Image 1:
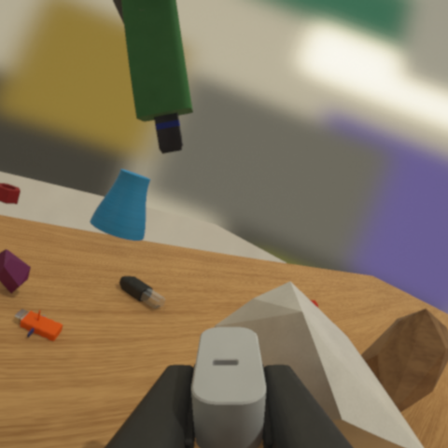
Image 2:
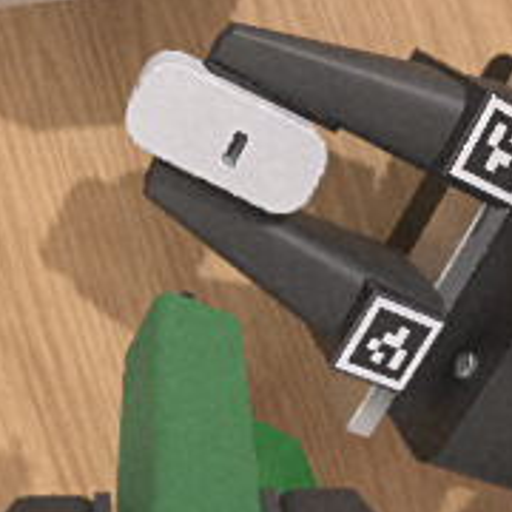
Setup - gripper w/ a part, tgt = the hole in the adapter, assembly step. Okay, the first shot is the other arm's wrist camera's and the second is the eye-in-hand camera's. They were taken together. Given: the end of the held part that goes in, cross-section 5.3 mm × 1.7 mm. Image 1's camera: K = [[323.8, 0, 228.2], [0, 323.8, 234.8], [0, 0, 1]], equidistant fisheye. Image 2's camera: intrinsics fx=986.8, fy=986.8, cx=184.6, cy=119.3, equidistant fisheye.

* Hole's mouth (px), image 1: x=224, y=362
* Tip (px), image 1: x=172, y=152
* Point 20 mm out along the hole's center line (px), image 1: x=224, y=282
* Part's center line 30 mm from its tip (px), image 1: x=153, y=24
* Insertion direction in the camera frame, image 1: [0.00, 0.98, 0.18]
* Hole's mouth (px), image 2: x=234, y=150
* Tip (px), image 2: x=180, y=304
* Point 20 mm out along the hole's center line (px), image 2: x=242, y=181
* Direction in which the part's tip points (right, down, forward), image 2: [-0.02, -0.36, 0.93]
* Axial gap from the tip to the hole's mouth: 0.0478 m
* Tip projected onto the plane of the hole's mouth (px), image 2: x=178, y=196
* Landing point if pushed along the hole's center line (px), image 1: x=179, y=351
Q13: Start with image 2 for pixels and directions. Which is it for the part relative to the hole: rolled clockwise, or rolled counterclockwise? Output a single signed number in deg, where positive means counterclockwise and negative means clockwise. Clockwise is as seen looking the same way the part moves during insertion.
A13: 3
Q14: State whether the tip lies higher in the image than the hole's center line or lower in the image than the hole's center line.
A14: Lower
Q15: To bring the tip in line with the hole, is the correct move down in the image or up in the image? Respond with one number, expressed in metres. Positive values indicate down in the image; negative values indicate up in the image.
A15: -0.0080
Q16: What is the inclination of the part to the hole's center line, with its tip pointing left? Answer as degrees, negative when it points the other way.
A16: 0
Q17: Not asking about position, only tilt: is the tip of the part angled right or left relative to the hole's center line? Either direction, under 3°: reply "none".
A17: none
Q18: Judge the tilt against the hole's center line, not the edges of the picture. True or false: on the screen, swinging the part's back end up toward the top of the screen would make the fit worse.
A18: False
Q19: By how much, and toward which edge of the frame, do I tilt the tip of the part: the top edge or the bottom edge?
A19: 10° toward the bottom edge
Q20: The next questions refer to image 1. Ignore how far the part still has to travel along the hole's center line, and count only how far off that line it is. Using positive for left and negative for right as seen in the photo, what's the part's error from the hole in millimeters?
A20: +10.9 mm
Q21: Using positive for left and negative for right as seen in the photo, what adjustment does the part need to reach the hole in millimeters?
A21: -10.9 mm
